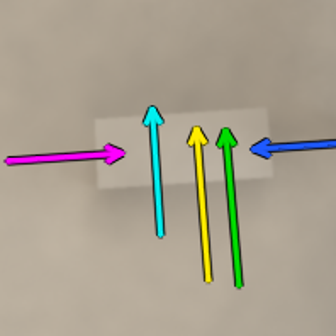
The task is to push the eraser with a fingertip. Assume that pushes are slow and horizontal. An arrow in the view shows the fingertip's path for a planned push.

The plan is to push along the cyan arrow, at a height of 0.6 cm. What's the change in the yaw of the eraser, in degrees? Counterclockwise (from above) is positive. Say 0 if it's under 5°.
-47
